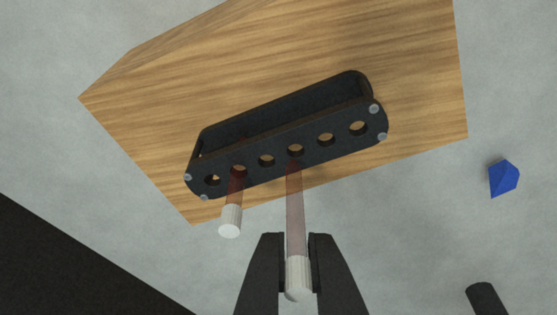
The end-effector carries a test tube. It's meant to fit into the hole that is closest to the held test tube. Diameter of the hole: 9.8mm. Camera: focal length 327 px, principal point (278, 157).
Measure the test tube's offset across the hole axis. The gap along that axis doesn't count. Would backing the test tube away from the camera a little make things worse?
Yes

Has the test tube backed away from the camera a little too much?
Yes

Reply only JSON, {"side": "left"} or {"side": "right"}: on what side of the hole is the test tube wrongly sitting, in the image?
{"side": "left"}
